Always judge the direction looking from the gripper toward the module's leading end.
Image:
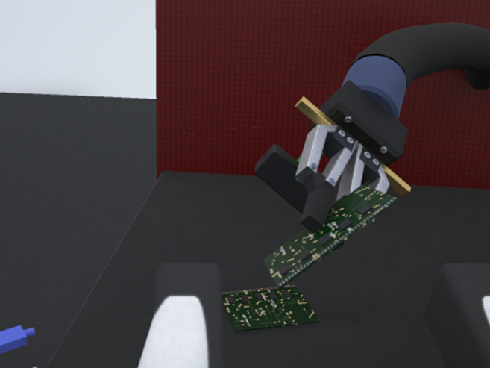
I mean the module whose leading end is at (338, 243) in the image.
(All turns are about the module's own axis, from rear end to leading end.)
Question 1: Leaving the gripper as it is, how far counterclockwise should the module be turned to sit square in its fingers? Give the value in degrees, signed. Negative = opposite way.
-13
